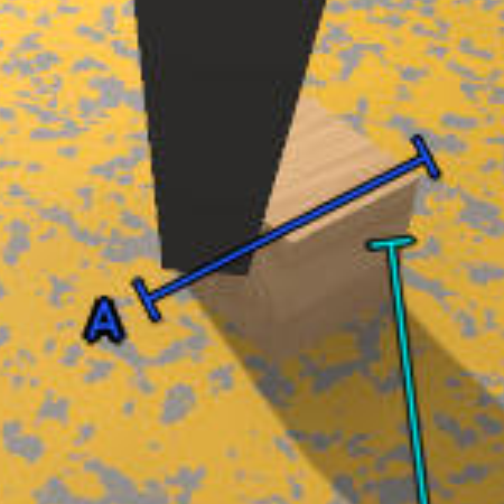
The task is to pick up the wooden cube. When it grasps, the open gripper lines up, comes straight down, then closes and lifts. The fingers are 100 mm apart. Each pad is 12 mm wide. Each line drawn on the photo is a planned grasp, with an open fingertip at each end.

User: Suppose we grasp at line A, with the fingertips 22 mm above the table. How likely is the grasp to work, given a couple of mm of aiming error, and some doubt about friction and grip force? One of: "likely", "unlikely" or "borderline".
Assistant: likely
